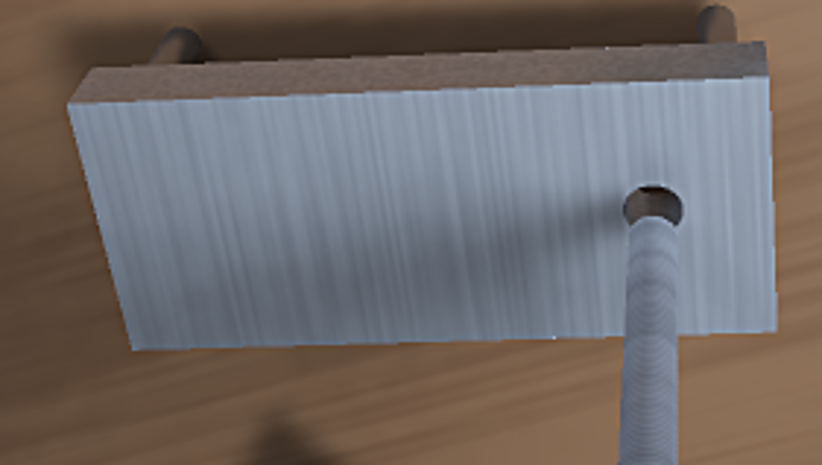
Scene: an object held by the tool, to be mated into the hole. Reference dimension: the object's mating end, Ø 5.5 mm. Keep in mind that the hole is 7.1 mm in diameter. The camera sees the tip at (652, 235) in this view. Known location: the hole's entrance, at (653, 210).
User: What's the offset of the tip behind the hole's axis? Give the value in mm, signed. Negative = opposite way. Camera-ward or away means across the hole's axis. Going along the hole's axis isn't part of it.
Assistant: -1
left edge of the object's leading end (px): (628, 235)
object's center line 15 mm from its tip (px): (650, 332)
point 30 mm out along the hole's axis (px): (648, 410)
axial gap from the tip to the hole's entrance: 5 mm
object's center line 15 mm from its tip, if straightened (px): (650, 332)
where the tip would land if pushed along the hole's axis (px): (653, 205)
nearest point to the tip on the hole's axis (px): (652, 240)
